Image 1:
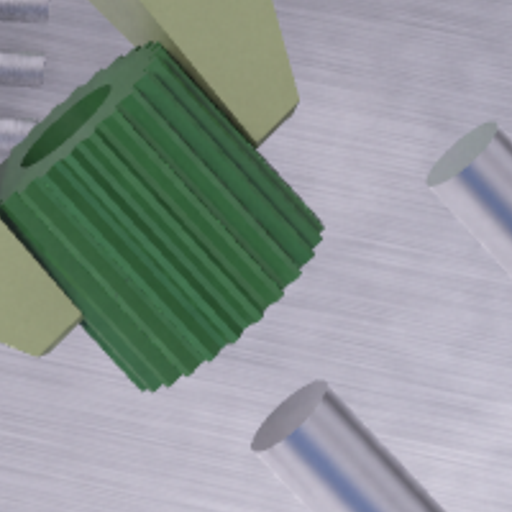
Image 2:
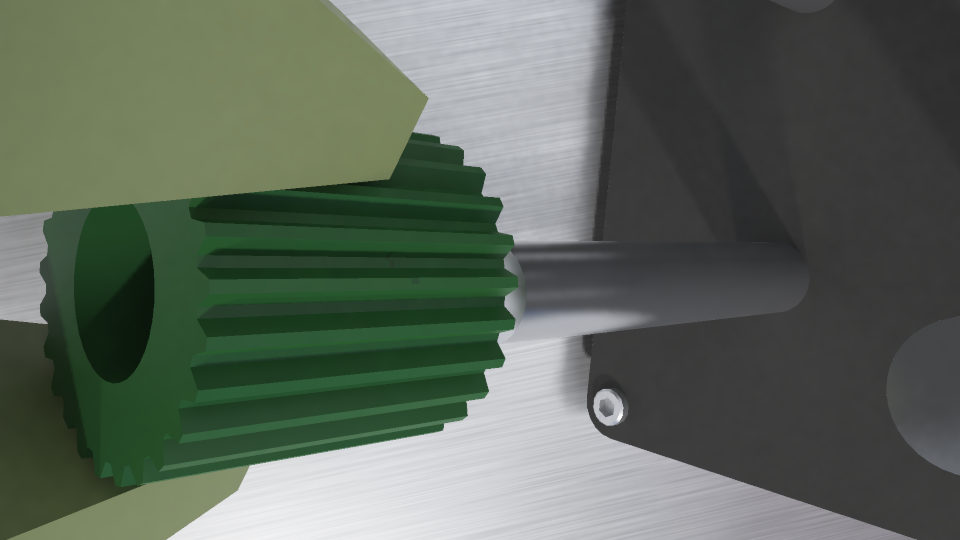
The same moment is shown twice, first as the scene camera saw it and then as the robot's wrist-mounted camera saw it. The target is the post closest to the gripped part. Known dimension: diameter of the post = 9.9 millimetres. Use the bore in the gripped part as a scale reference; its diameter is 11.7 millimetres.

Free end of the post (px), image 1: (288, 415)
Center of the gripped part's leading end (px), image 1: (229, 305)
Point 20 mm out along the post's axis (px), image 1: (153, 270)
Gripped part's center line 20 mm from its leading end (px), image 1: (93, 155)
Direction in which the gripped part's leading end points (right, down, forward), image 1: [0.67, 0.73, 0.13]
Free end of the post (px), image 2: (486, 292)
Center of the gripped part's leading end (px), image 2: (406, 283)
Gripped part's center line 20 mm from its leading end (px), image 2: (172, 287)
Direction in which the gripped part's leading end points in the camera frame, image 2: [0.70, 0.00, 0.71]
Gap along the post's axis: 12.5 mm
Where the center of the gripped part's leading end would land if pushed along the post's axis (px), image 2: (511, 279)
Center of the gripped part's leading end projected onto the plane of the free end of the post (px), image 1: (314, 396)

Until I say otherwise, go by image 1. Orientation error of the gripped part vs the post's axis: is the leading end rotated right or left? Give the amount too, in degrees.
Left, 0.5 degrees

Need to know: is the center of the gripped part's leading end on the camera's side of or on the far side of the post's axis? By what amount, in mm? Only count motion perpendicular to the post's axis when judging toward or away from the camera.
Camera's side, 1.2 mm

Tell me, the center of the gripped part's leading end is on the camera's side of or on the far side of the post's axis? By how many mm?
Camera's side, 1.2 mm

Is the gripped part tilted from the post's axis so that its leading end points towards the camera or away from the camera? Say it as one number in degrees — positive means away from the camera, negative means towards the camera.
-1.0

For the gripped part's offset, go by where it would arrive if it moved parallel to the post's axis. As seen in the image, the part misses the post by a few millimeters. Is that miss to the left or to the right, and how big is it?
To the right, 3.1 mm

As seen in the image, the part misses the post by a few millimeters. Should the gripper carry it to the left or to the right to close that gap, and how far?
To the left, 3.1 mm
